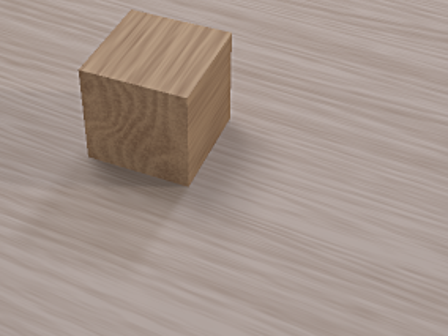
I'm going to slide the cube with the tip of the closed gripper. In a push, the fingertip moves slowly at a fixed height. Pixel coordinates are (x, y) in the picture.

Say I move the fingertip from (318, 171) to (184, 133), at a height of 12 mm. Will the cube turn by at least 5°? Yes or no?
Yes
